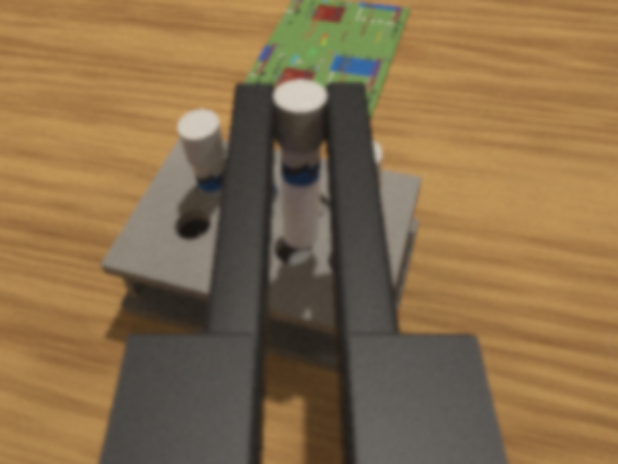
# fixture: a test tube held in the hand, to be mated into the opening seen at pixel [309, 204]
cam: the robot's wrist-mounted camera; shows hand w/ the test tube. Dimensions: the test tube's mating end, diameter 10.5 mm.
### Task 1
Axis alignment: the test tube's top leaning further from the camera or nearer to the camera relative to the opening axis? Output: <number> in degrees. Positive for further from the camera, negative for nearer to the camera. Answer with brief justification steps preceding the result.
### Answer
If it were straight, the test tube would be seen about 36° from end-on
It's seen about 41° from end-on
Its top leans 41 - 36 = 5° further from the camera, so its leading end points nearer to the camera
=> +5

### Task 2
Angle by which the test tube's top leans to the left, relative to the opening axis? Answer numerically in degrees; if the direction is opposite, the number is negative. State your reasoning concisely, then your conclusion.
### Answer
Leading end at (301, 235)
50 mm back along its center line: (300, 97)
If it were straight, that would be at (283, 109)
The difference has a component of 18.0 px to the right
At about 4.17 px/mm, that's 18.0 / 4.17 = 4.3 mm
Its top leans asin(4.3 / 50) = 5° that way, so its leading end points to the left
=> -5

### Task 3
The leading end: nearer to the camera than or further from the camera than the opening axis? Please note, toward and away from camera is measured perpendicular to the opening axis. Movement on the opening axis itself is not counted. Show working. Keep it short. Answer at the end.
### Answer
Leading end at (301, 235), opening at (309, 204)
Gap along the axis ≈ 9.0 mm
Pushed straight in, it lands at (303, 254)
Its miss has a component of 48.0 px nearer to the camera
Scale that way ≈ 2.67 px/mm
Offset = 48.0 / 2.67 = 18.0 mm
=> Nearer
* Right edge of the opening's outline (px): (328, 202)
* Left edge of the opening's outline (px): (291, 207)
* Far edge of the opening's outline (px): (308, 190)
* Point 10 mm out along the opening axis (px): (307, 184)
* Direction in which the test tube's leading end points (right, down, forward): [0.02, 0.80, 0.60]
